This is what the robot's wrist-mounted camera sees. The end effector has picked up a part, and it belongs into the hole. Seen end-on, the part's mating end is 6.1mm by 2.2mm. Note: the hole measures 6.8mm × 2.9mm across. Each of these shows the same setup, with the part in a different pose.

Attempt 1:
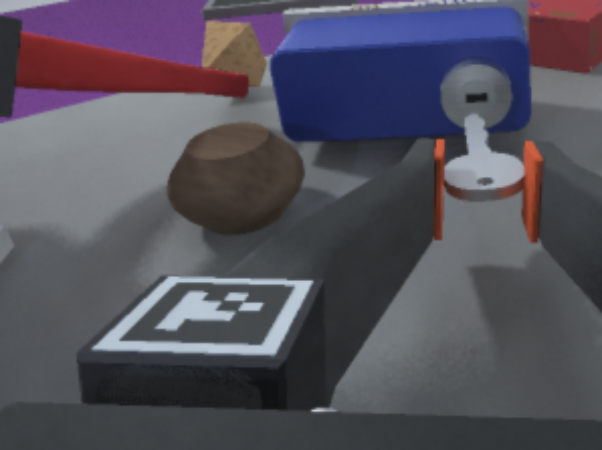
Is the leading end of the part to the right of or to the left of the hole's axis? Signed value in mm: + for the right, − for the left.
-1.0
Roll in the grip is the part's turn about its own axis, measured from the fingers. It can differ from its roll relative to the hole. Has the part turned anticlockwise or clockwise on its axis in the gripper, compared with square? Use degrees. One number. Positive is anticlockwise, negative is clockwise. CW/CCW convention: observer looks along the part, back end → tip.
6
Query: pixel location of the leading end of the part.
[474, 117]
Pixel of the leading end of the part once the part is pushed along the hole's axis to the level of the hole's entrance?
[473, 106]

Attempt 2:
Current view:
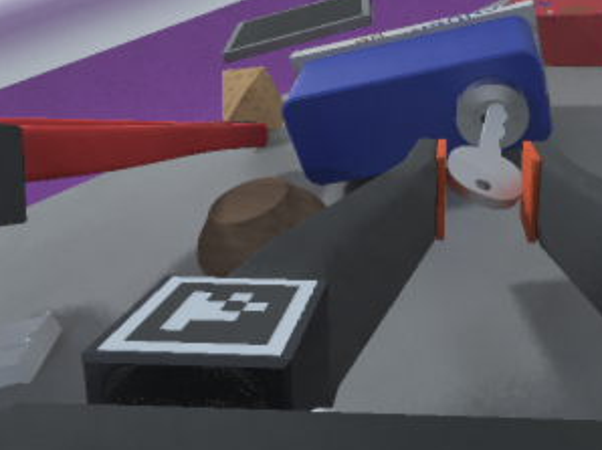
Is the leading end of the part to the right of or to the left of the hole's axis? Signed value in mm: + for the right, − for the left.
2.5
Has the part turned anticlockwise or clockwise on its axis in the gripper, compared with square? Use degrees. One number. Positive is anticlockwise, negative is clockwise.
-18
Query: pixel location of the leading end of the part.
[499, 107]
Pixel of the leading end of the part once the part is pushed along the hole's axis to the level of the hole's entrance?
[499, 106]

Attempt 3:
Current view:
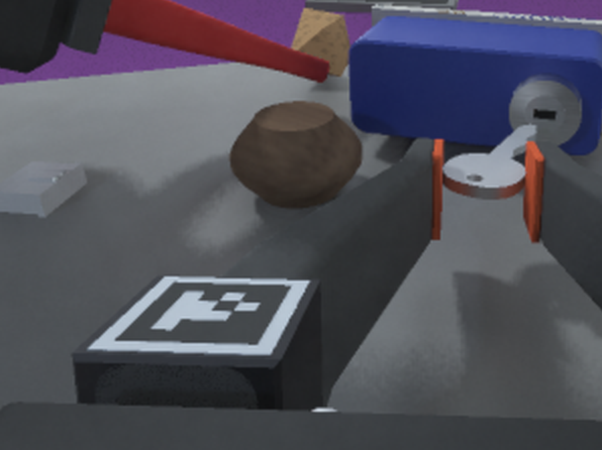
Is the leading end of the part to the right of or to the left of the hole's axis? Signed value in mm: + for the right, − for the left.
-2.5
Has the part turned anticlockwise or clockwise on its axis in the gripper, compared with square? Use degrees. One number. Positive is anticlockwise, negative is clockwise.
-1
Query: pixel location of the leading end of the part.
[533, 128]
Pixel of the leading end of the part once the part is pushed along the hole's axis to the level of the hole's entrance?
[535, 119]

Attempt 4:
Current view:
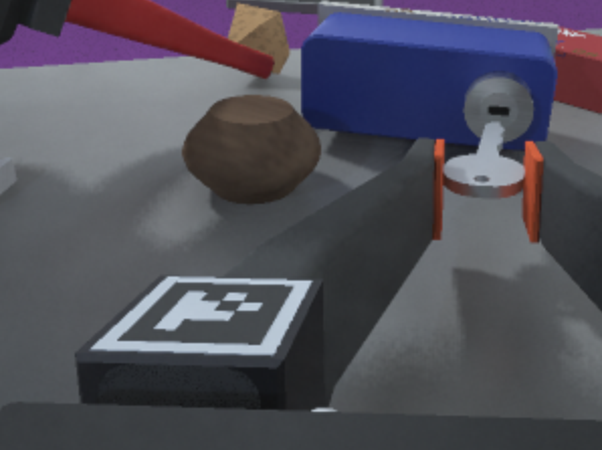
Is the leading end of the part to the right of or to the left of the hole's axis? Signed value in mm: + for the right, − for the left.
-0.8
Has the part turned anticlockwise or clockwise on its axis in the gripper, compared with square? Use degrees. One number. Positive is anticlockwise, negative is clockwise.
0
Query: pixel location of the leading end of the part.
[496, 125]
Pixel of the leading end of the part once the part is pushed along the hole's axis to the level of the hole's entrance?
[496, 113]

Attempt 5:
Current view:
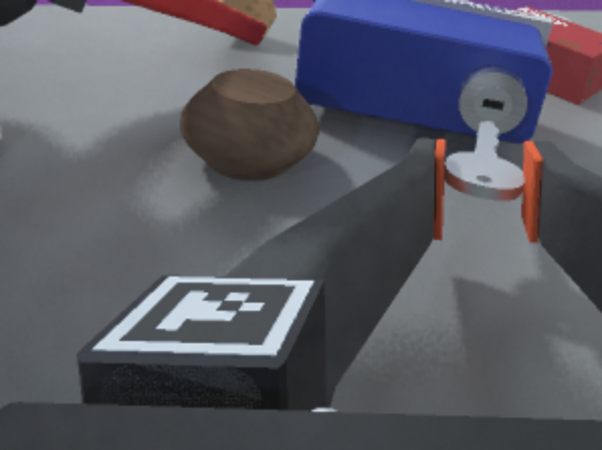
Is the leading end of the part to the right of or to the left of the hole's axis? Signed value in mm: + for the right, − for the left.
-1.7
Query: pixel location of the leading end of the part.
[489, 125]
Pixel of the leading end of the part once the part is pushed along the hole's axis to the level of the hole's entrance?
[487, 104]

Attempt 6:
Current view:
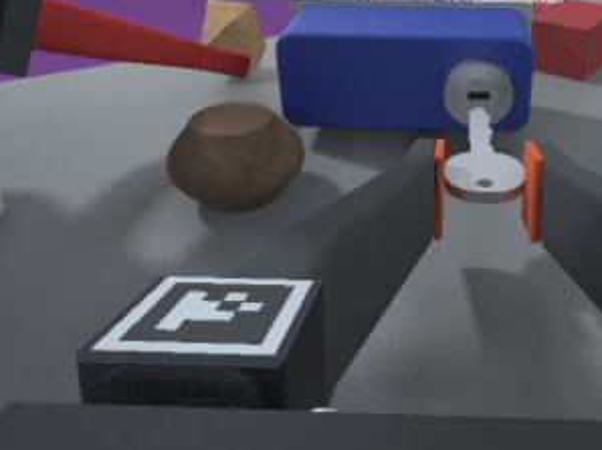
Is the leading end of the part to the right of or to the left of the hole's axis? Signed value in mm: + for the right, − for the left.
0.0
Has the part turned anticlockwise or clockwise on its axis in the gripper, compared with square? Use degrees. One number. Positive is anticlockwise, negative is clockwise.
0
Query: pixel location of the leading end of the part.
[479, 110]
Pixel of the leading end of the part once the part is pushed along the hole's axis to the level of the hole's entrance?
[478, 95]

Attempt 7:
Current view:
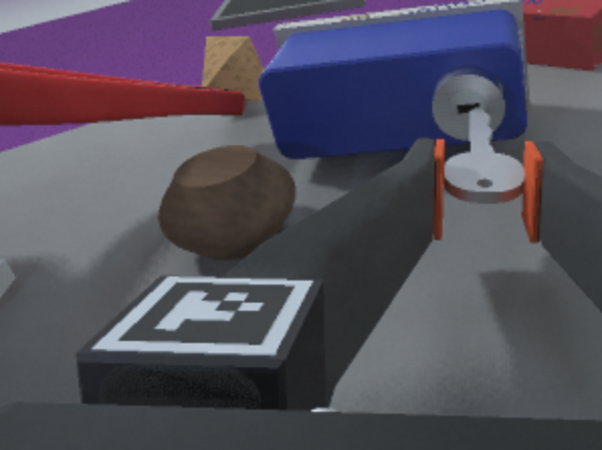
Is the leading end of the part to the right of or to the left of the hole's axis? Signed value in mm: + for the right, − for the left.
3.3
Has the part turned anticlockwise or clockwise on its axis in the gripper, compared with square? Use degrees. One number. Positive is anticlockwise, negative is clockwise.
0
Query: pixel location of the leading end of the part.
[479, 110]
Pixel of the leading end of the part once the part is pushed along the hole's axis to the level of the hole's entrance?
[479, 109]

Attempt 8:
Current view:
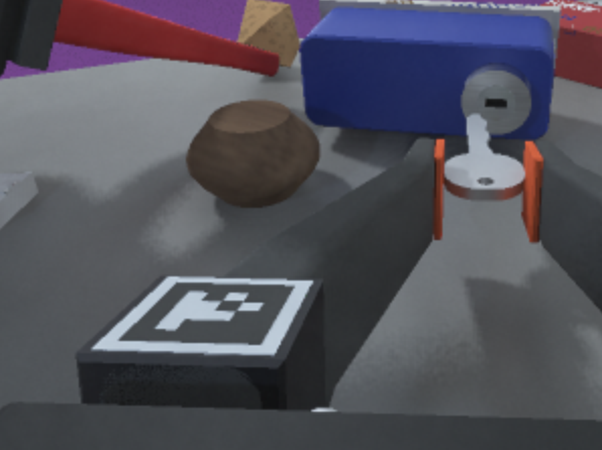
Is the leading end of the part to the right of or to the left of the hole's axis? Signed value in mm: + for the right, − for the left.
-5.4
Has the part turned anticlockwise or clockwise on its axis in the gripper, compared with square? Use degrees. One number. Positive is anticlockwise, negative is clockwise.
0
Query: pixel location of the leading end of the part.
[476, 117]
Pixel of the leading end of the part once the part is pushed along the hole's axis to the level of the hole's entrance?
[478, 103]
